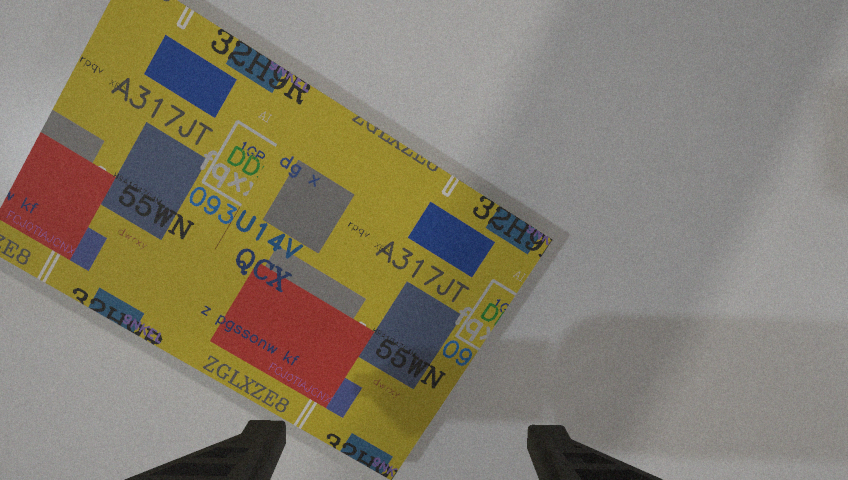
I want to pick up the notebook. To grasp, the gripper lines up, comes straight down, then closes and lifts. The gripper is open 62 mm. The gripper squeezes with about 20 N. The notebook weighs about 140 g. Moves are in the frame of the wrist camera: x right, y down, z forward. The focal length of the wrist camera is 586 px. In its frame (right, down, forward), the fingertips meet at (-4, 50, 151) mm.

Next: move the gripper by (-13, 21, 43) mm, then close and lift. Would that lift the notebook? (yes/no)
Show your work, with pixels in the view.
Open fingertips: (278, 454) and (466, 457)
Their height above the table: 8 mm
Way in: clear.
The fingers overlap it by 5 mm from their tips.
They meet a corner or a slope.
That's too steep for friction to hold.
Answer: no
